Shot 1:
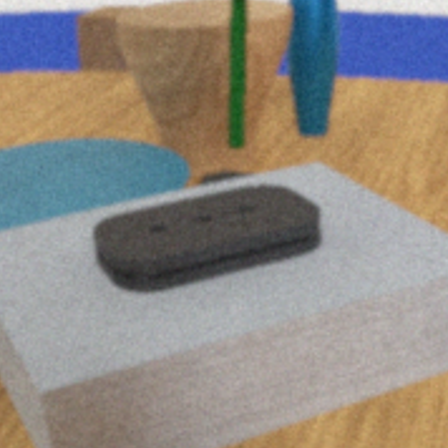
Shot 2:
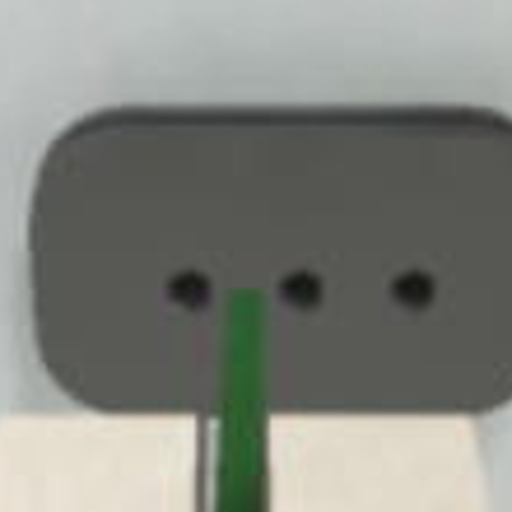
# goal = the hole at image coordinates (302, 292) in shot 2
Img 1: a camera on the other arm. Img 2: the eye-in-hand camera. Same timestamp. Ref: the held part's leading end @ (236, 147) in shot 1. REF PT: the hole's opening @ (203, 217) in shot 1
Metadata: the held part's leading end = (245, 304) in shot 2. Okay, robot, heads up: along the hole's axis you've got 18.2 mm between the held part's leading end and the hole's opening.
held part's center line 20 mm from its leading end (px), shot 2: (240, 415)
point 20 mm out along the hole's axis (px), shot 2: (309, 398)
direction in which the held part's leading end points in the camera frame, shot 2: [0.02, -0.53, 0.85]
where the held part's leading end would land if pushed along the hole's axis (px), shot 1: (240, 224)
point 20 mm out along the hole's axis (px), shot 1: (198, 134)

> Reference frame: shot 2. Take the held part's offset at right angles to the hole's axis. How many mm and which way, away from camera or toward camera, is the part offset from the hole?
8.7 mm toward the camera.

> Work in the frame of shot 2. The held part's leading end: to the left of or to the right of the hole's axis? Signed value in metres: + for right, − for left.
-0.0053

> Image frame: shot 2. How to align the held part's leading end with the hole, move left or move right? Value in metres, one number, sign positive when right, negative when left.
0.0053

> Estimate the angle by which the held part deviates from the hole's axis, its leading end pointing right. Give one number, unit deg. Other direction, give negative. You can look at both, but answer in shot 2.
1

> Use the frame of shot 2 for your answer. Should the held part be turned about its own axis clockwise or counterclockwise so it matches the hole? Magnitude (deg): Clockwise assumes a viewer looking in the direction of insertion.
Can't tell exactly from this view: somewhere between 20° clockwise and 12° counterclockwise. A closer look or another angle would help.
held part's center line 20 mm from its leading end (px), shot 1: (237, 58)
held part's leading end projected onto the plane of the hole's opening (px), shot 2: (244, 213)

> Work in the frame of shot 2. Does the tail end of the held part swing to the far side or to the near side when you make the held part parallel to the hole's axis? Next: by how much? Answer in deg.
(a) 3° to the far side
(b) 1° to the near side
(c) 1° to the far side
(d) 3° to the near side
a
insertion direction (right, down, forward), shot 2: [0.00, -0.57, 0.82]

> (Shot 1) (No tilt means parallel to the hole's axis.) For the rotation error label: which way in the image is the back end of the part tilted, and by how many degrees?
Right, 2°
